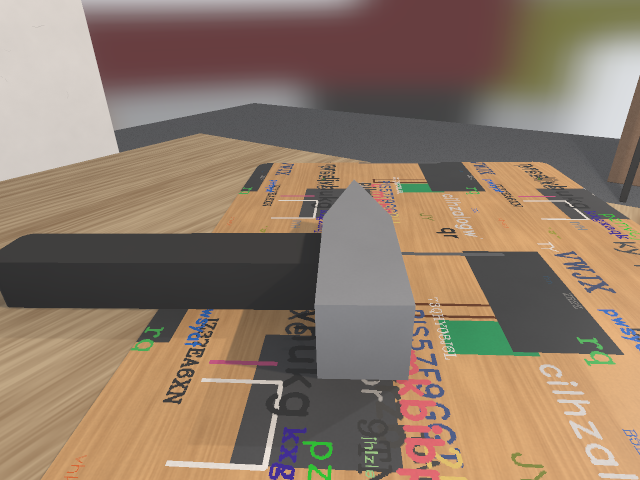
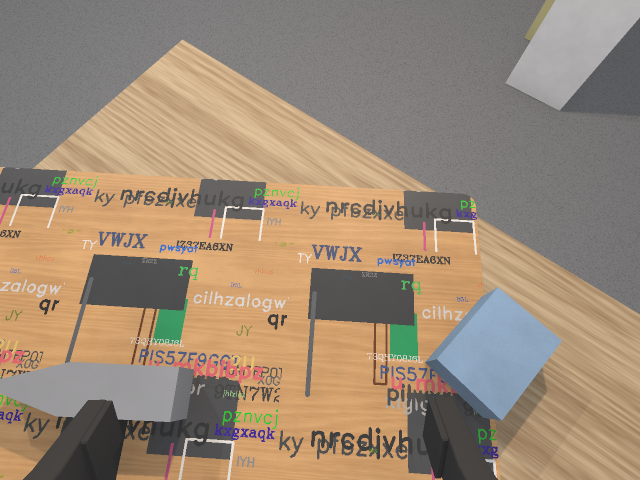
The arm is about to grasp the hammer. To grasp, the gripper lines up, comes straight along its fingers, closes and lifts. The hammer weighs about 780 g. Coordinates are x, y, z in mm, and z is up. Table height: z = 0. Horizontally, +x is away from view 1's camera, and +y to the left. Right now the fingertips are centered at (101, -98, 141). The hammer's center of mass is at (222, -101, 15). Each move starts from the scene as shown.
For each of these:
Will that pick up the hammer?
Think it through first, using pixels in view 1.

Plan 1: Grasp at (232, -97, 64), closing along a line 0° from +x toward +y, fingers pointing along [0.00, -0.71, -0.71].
Open fingertips: (329, 125) and (337, 197)
Their height above the table: 64 mm
Way in: clear.
Between the pads: nothing. They close 38 mm short of it.
Answer: No.

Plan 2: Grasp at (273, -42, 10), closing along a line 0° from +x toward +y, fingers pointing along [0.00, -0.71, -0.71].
Open fingertips: (246, 198) and (209, 282)
Their height above the table: 10 mm
Way in: a finger hits the hammer at (139, 263).
Answer: No.
